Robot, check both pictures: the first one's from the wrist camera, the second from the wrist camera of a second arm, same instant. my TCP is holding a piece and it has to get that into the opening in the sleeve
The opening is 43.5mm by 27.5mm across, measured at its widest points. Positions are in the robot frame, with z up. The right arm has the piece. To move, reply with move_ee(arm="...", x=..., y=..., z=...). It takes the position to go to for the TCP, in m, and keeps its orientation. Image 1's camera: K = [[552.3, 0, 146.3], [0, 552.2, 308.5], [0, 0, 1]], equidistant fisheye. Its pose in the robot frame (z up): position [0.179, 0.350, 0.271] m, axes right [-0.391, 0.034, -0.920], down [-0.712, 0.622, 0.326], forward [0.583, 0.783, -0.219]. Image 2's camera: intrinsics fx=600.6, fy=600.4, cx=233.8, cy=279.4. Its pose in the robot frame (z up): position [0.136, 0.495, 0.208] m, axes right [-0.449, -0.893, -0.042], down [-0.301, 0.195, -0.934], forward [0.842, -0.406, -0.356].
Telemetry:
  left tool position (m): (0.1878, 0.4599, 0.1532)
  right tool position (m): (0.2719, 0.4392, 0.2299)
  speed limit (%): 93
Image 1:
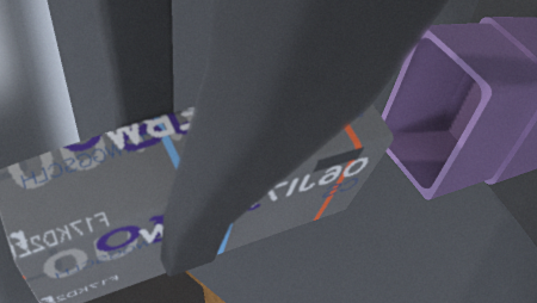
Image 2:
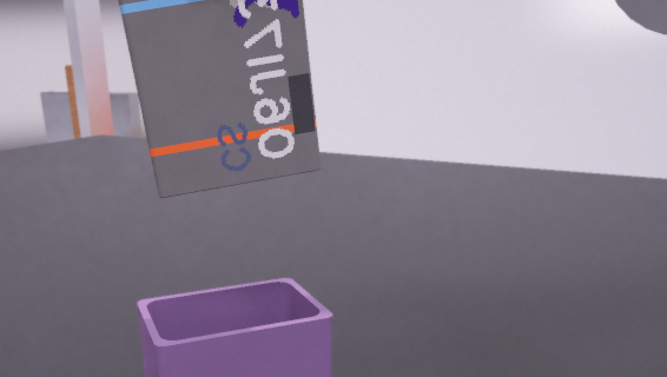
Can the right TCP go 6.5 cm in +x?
move_ee(arm="right", x=0.3369, y=0.4392, z=0.2299)
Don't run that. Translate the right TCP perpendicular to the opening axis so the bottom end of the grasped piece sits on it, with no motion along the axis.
move_ee(arm="right", x=0.2770, y=0.4399, z=0.2299)
